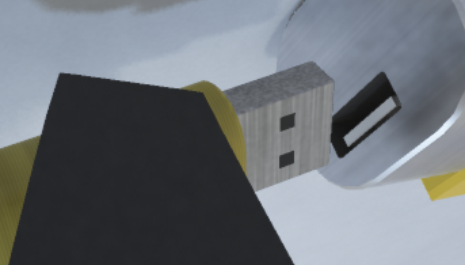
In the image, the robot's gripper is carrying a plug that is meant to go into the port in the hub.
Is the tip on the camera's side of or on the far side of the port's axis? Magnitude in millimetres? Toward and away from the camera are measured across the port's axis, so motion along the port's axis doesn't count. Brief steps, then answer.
Tip at [321, 113], port at [360, 116]
Gap along the axis ≈ 8.4 mm
Pushed straight in, it lands at [377, 106]
Its miss has a component of 18.2 px towards the camera
Scale that way ≈ 6.19 px/mm
Offset = 18.2 / 6.19 = 2.9 mm
Final answer: camera's side, 2.9 mm

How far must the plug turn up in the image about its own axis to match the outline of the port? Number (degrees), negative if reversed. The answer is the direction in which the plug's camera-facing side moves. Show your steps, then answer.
Across its tip, its midline runs from [319, 153] to [324, 69]
Matched to the port, that would run from [307, 136] to [338, 87]
So it's rolled about 27° up in the image
Final answer: -27

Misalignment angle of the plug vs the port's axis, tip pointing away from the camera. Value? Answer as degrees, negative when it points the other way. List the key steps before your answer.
If it were straight, the plug would be seen about 49° from end-on
It's seen about 64° from end-on
Its back end leans 64 - 49 = 15° away from the camera, so its tip points towards the camera
Final answer: -15
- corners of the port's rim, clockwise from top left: [322, 125], [383, 69], [403, 107], [339, 160]
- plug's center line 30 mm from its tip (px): [69, 203]
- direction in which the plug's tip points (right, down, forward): [0.92, -0.32, 0.21]
